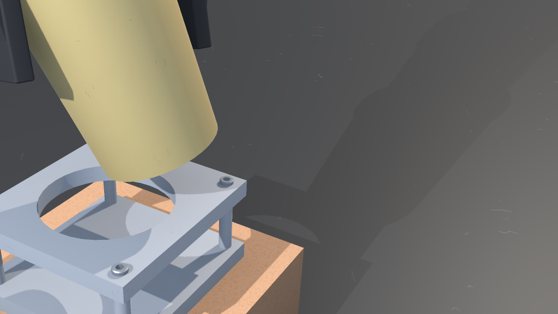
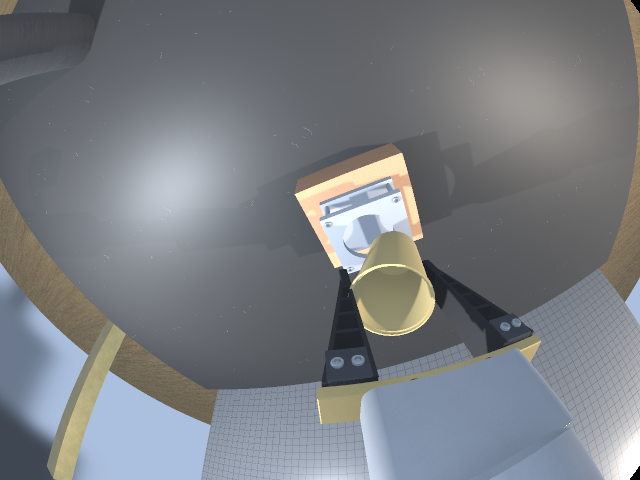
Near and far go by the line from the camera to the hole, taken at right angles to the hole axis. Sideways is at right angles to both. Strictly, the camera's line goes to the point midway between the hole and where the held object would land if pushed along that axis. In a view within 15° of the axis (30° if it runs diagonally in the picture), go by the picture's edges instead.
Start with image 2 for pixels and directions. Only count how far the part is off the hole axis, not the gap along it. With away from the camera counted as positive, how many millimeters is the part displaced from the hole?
12.0 mm
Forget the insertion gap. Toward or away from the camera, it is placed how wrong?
Too far away from the camera
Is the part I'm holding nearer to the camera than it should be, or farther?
It's farther than it should be.
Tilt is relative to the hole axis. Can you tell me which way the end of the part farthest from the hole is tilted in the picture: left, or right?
Left
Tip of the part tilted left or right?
Right
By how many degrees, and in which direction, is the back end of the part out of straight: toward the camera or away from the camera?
19°, toward the camera
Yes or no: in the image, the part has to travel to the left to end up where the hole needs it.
Yes
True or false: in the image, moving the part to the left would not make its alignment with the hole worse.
True
